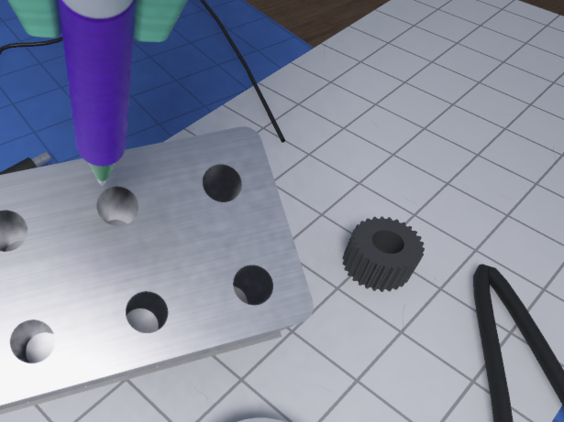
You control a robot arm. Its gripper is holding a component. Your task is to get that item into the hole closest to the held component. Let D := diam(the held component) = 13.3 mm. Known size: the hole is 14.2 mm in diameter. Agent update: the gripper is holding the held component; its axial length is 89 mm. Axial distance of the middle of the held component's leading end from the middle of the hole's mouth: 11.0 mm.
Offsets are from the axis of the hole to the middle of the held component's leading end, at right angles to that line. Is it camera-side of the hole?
No.
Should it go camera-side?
Yes.
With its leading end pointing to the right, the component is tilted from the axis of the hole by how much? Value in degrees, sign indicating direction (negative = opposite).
0.2
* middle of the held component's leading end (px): [102, 184]
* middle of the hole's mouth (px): [117, 206]
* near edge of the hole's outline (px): [117, 226]
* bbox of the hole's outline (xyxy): [96, 186, 138, 225]
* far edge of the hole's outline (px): [117, 186]
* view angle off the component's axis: 23.4°
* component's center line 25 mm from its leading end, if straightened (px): [101, 146]
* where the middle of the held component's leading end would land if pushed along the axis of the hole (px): [102, 197]
